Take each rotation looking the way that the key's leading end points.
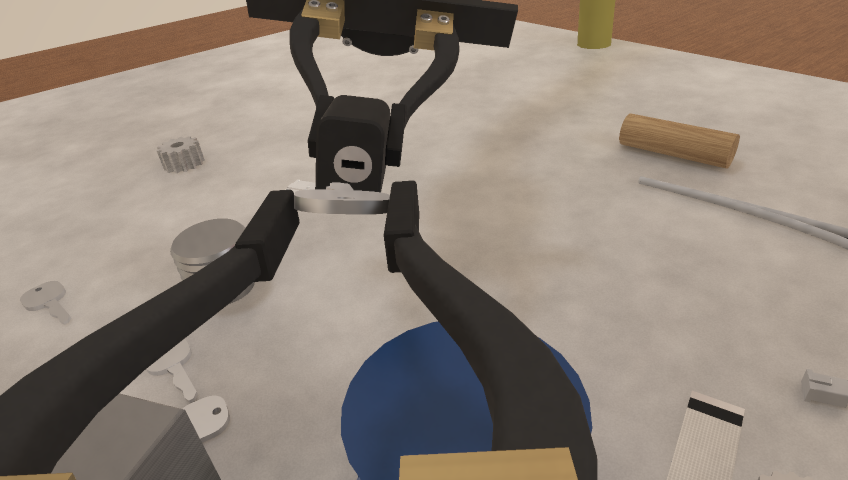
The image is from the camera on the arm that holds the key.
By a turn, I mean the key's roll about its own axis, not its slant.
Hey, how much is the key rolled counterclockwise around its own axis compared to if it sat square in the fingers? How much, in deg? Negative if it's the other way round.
-7
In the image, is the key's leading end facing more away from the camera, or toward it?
away
